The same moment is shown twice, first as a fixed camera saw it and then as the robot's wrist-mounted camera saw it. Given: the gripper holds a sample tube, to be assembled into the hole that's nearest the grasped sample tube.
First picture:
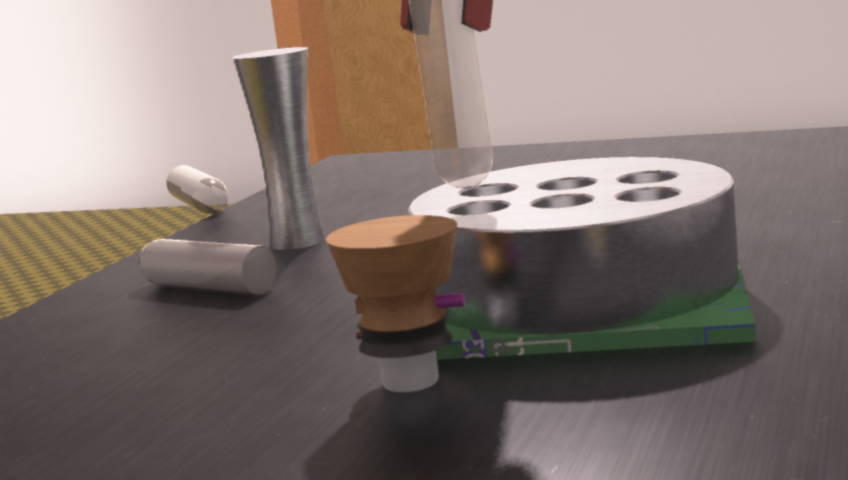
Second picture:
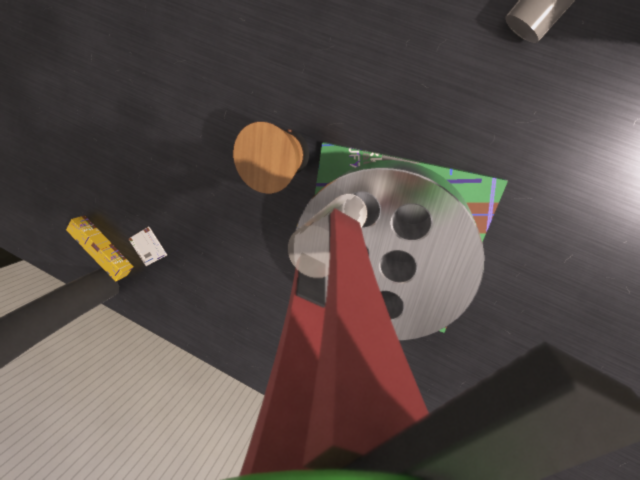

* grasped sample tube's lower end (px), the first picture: [467, 187]
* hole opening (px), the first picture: [478, 207]
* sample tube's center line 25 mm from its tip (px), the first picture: [459, 132]
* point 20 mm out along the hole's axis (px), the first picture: [473, 164]
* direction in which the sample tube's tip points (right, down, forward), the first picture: [0.16, 0.97, 0.20]
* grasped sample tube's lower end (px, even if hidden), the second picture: [351, 208]
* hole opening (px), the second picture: [361, 210]
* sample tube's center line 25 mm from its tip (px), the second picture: [344, 217]
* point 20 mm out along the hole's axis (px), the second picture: [355, 218]
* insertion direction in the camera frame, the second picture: [0.31, -0.37, 0.88]
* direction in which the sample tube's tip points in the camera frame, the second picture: [0.29, -0.33, 0.90]
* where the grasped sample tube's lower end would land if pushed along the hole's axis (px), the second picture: [354, 205]
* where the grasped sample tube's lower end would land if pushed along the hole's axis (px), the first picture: [470, 210]
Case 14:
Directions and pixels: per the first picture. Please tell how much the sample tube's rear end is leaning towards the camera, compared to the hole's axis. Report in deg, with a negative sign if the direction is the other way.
-1
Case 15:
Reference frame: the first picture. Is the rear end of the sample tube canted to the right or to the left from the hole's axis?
left
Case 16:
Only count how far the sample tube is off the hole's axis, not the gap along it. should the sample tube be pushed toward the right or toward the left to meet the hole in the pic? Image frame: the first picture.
toward the right
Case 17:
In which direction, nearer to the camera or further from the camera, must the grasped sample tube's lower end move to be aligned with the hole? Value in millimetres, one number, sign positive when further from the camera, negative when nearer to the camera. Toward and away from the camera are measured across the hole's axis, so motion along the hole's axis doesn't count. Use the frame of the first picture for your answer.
5
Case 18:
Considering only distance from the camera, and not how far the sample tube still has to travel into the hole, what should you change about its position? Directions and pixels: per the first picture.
Move it farther from the camera
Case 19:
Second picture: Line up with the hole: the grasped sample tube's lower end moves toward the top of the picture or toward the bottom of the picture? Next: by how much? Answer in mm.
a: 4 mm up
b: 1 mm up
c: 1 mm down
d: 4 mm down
d
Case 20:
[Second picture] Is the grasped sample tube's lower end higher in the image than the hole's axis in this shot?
yes
